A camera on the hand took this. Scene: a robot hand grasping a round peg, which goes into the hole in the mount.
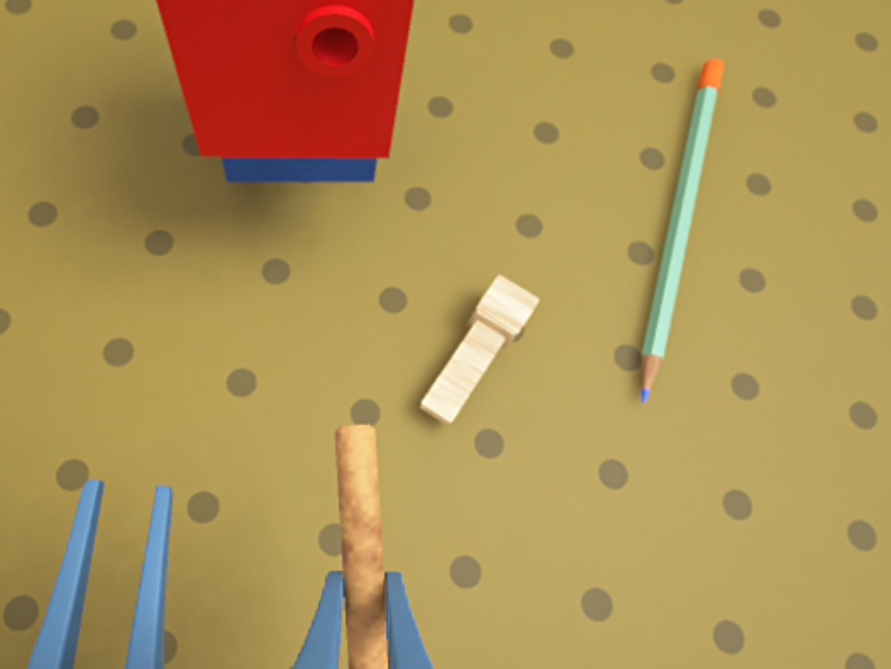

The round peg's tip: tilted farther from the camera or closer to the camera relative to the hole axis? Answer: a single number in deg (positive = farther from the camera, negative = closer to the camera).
-16
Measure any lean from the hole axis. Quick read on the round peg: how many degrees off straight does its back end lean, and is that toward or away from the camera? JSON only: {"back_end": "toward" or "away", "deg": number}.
{"back_end": "away", "deg": 16}
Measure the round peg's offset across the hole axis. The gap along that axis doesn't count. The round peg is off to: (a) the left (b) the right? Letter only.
b
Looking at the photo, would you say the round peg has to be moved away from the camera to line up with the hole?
No
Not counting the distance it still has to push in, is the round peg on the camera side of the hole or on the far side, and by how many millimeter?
On the far side, 4.6 mm.
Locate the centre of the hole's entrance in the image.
[335, 47]
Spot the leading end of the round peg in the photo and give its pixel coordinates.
[354, 425]
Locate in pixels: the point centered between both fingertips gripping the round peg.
[364, 580]
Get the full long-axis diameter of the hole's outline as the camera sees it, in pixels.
47
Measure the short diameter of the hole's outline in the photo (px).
38
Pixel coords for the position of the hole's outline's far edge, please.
[335, 65]
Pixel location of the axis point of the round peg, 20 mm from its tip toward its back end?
[361, 541]
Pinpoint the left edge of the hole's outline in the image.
[311, 47]
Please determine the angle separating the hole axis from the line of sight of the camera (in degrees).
45
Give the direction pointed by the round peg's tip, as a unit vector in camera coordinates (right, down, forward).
[-0.06, -1.00, 0.00]
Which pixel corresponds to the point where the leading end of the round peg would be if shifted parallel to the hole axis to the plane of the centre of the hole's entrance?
[341, 65]
